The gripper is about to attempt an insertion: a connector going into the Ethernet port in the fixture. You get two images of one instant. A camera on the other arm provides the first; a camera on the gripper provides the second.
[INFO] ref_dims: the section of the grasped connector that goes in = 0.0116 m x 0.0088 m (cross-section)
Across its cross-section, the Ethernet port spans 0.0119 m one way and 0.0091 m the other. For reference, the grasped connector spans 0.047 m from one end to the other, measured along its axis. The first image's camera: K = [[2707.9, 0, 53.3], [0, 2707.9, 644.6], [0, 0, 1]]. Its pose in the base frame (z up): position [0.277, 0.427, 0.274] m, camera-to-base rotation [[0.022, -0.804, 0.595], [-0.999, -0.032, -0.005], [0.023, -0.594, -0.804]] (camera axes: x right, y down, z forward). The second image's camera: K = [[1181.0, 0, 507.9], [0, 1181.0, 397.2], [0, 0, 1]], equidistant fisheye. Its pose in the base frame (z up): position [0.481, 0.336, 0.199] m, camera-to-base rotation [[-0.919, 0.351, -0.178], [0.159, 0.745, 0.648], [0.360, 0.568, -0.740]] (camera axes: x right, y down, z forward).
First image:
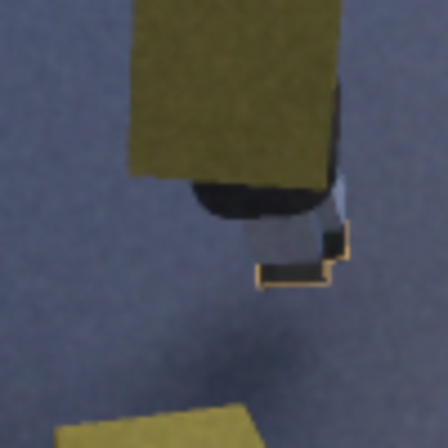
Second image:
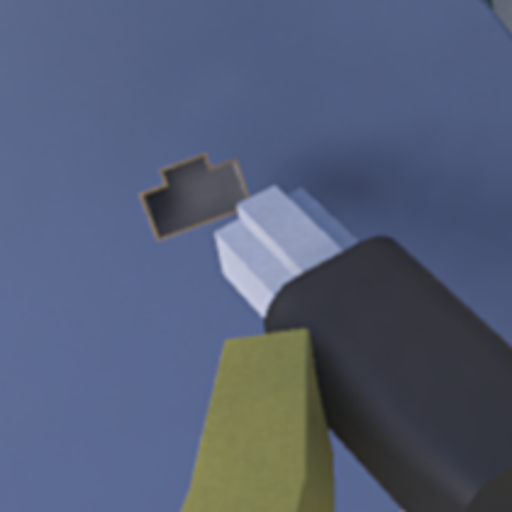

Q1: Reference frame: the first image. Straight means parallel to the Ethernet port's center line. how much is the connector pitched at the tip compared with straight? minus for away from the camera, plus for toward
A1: -17°
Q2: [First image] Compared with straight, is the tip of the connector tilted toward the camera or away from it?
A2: The tip is tilted 17° away from the camera.
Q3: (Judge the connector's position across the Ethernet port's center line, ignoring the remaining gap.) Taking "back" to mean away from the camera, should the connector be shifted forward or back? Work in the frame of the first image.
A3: back
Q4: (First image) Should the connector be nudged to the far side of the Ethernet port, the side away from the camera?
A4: Yes
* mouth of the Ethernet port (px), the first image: (291, 243)
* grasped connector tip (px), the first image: (290, 213)
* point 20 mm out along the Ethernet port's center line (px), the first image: (284, 101)
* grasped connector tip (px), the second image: (261, 229)
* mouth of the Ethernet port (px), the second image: (196, 200)
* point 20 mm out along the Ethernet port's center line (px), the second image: (229, 297)
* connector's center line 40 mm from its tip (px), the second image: (478, 448)
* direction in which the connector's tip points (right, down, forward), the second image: [-0.64, -0.61, 0.48]
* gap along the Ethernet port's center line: 10 mm
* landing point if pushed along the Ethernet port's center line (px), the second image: (242, 182)
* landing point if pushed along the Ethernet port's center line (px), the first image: (293, 284)
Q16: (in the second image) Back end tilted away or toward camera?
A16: away
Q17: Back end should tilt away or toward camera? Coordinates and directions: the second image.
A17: toward
